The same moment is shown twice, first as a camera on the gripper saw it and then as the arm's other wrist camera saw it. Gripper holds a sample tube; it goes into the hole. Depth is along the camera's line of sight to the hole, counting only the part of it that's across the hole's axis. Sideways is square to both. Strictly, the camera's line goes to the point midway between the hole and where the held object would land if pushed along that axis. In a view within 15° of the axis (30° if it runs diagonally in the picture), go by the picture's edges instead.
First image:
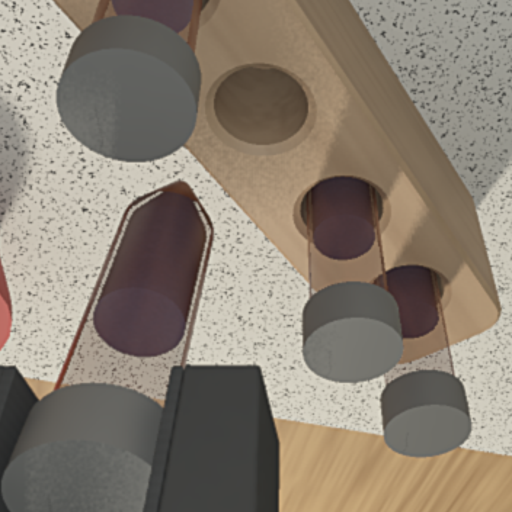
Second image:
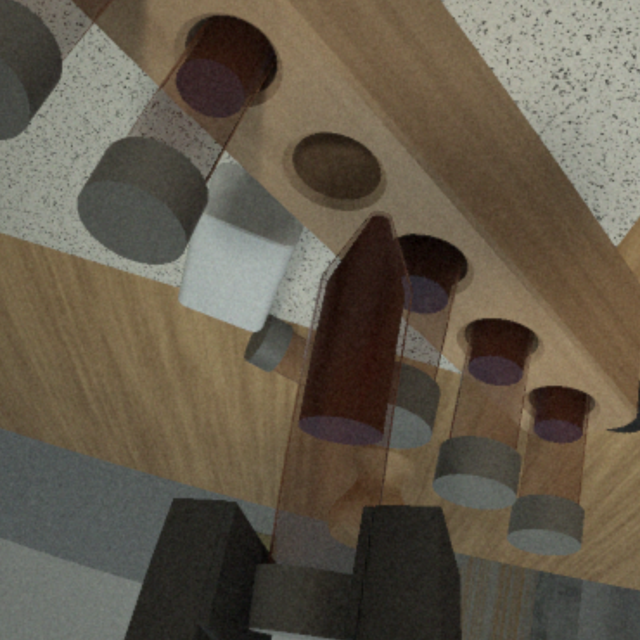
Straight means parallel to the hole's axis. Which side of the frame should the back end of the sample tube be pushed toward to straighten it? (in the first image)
Right
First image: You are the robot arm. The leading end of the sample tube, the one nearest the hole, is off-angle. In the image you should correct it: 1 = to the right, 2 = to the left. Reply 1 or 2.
2
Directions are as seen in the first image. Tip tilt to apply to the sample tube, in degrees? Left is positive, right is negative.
+4°
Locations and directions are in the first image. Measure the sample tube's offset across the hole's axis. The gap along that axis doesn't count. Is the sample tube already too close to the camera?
No
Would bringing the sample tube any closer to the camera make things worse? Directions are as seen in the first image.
No
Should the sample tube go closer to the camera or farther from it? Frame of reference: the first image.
Closer
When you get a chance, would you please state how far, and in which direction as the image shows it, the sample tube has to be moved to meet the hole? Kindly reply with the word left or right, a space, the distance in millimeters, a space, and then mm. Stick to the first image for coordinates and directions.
right 14.5 mm
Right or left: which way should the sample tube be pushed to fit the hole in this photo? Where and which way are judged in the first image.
It should be pushed to the right.
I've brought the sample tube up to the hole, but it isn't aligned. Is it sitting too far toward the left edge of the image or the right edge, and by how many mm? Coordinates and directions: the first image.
The left edge, 14.5 mm
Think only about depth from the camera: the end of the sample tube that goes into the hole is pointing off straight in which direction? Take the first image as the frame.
Away from the camera
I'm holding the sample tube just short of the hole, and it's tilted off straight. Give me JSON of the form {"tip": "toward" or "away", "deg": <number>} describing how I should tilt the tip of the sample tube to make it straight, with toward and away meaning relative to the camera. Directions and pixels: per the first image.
{"tip": "toward", "deg": 8}
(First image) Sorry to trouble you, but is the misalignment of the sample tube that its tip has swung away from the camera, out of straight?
Yes
